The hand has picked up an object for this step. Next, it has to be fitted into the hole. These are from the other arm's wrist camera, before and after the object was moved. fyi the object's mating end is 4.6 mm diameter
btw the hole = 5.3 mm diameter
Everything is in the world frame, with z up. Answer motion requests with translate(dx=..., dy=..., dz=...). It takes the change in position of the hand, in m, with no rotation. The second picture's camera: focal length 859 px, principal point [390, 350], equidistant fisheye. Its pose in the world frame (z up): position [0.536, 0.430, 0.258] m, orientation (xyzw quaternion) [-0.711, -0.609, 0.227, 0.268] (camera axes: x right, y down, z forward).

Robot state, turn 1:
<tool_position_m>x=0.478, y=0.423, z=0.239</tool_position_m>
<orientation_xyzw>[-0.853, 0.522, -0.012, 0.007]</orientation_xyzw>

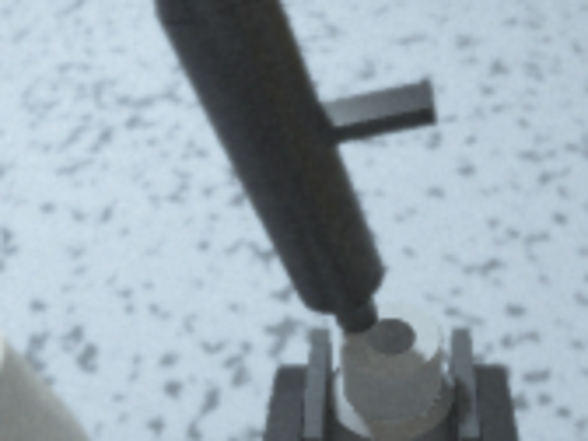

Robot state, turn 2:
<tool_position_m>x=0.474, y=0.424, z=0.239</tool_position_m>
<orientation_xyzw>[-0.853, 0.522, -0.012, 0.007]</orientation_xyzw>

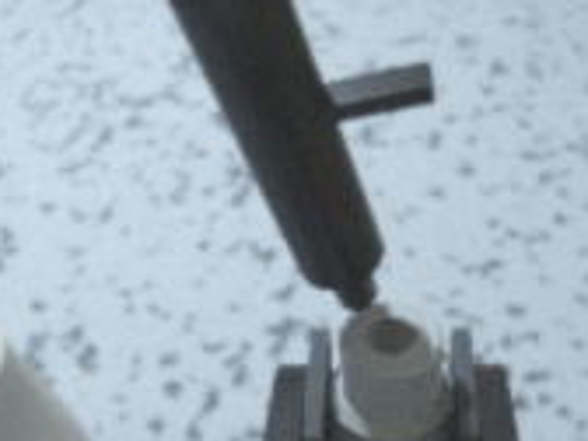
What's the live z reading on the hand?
0.239
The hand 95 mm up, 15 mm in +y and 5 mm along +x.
translate(dx=0.005, dy=0.015, dz=0.095)
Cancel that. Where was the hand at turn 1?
x=0.478, y=0.423, z=0.239
